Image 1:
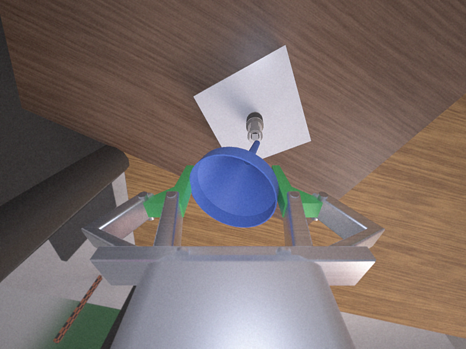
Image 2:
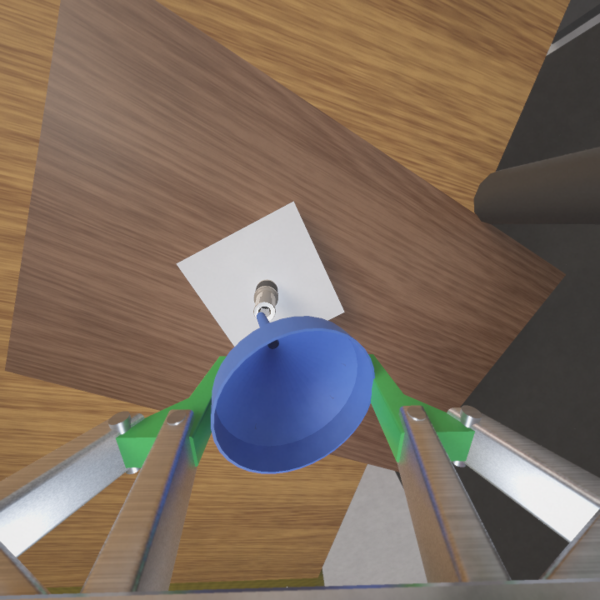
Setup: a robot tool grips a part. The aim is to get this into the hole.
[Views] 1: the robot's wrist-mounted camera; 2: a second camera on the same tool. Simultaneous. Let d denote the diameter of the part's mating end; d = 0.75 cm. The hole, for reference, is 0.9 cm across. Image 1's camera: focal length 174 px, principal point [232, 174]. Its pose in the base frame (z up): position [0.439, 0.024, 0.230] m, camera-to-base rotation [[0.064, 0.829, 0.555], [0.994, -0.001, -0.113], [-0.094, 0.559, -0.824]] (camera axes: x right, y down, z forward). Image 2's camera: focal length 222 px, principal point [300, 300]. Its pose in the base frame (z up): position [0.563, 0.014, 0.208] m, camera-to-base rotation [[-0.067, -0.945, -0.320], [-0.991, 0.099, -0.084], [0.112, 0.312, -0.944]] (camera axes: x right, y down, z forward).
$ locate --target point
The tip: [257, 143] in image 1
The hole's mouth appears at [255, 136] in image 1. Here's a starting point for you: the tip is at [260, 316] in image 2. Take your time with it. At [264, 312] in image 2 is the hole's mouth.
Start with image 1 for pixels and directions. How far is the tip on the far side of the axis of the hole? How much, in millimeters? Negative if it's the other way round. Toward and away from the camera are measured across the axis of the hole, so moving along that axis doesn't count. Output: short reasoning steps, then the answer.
Image 1: tip at [257, 143], hole at [255, 136]
Image 2: tip at [260, 316], hole at [264, 312]
Let g be the gap along the axis, d the offset away from image 1's camera, and s the offset to the right in image 1
s ≈ 1.6 mm
In image 1 it looks 6.3 mm out along the axis: 0.37 g + 0.93 d - 0.01 s = 6.3
In image 2 it looks 3.0 mm out along the axis: 0.36 g - 0.9 d + 0.24 s = 3.0
Solving: g = 12.2 mm, d = 2.0 mm
So: 2.0
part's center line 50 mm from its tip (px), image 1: [243, 169]
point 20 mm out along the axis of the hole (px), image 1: [255, 144]
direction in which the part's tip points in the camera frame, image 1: [0.31, -0.53, 0.79]
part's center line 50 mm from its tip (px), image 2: [279, 356]
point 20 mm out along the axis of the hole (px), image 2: [263, 323]
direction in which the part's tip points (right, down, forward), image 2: [-0.33, -0.30, 0.90]
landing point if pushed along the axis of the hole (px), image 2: [261, 309]
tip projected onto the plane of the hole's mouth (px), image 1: [256, 138]
